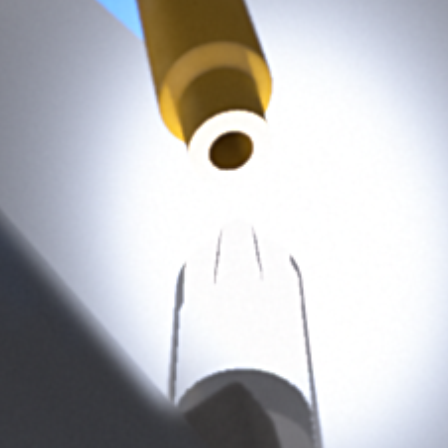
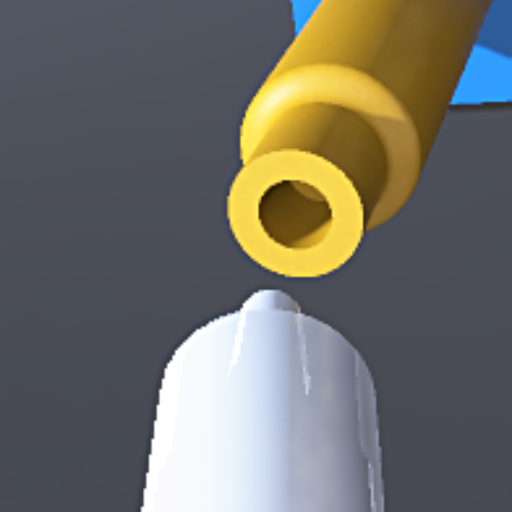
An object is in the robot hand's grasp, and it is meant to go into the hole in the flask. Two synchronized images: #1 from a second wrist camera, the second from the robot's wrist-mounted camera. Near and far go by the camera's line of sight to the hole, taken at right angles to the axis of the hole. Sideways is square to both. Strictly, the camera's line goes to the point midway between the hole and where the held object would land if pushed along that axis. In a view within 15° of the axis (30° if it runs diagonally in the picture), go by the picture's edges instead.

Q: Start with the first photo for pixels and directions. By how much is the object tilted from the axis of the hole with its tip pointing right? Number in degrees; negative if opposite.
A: 6
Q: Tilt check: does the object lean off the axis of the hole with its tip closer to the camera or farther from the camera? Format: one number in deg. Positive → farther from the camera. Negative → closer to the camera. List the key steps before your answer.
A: If it were straight, the object would be seen about 39° from end-on
It's seen about 28° from end-on
Its rear end leans 39 - 28 = 11° closer to the camera, so its tip points farther from the camera
Answer: 11
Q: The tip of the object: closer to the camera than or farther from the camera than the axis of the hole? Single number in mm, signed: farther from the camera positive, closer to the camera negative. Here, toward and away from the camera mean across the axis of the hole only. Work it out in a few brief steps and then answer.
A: The first photo: tip at [237, 233], hole at [231, 151]
The second photo: tip at [271, 317], hole at [295, 214]
Let g be the gap along the axis, d the offset away from the first photo's camera, and s the offset to the right in the first photo
s ≈ -2.1 mm
In the first photo it looks 9.7 mm out along the axis: 0.56 g + 0.83 d + 0.01 s = 9.7
In the second photo it looks 2.1 mm across the axis (right is positive): -1.0 d + 0.1 s = 2.1
Solving: g = 20.8 mm, d = -2.3 mm
Answer: -2.3
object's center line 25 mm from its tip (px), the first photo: [240, 348]
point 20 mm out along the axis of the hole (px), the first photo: [256, 239]
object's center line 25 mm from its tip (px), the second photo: [264, 497]
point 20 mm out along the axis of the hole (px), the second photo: [236, 322]
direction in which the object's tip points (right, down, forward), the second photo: [0.03, -0.47, 0.88]
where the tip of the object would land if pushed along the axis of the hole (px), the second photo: [328, 206]
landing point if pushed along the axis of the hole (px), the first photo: [212, 142]
